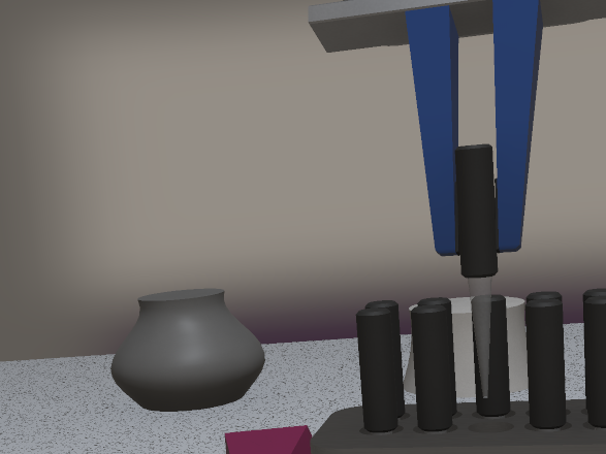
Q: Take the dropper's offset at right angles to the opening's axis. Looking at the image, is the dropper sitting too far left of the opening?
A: Yes
